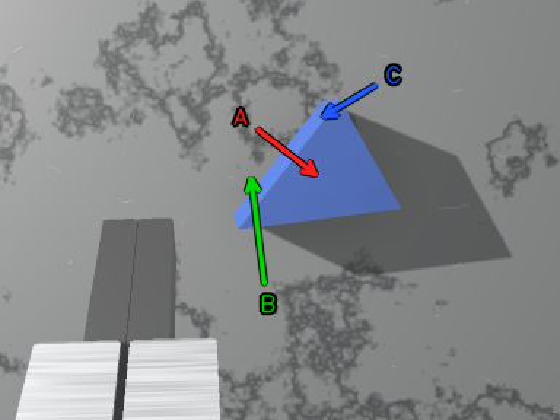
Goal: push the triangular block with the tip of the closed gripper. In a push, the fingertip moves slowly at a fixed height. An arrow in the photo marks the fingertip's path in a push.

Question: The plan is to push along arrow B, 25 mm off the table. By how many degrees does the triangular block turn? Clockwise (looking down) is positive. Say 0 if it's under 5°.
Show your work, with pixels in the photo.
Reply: The push goes from (264, 283) to (251, 179).
In the photo, it goes mostly up.
The center of mass is at (317, 174).
The push's line passes left of the center of mass.
Pushing up, left of the center of mass, turns it clockwise.
Answer: 33
